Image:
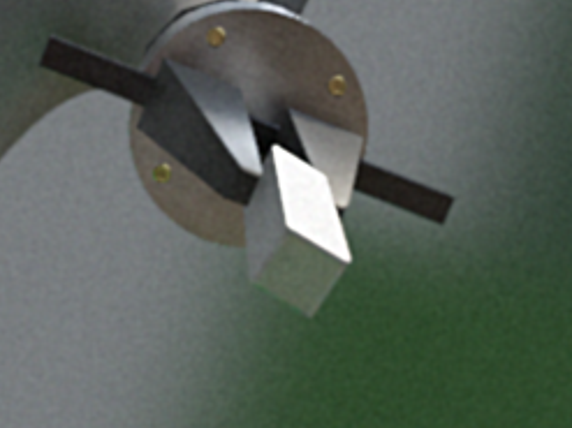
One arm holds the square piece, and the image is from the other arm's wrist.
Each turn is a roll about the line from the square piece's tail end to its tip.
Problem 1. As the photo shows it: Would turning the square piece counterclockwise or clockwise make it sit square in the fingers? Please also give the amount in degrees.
10° counterclockwise

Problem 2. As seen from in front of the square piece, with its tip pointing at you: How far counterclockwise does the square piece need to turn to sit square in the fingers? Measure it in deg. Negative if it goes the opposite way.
10

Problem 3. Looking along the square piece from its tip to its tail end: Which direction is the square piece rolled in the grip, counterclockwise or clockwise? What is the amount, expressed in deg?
10° clockwise
